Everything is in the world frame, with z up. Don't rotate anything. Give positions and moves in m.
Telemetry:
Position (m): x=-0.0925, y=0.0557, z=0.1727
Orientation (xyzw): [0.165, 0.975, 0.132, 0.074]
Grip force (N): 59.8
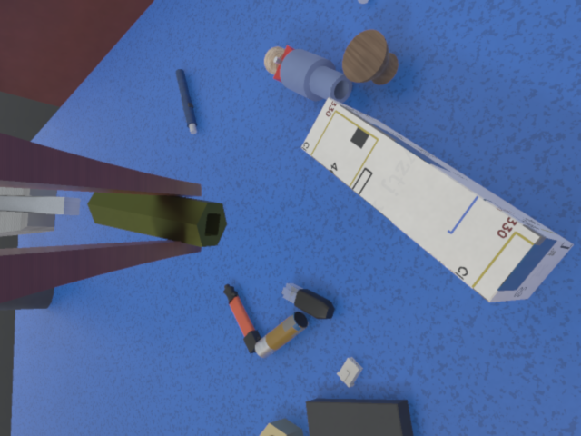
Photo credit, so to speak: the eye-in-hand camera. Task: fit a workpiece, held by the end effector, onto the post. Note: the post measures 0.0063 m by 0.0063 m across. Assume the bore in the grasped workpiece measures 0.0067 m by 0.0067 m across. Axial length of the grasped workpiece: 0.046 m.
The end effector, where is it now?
x=-0.0925, y=0.0557, z=0.1727
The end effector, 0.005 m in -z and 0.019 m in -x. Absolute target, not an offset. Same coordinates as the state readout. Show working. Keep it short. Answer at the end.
Now at x=-0.0925, y=0.0557, z=0.1727
Move by x=-0.0190, y=0.0000, z=-0.0050
x: -0.0925 - 0.0190 = -0.1115
y: 0.0557 + 0.0000 = 0.0557
z: 0.1727 - 0.0050 = 0.1677
=> x=-0.1115, y=0.0557, z=0.1677
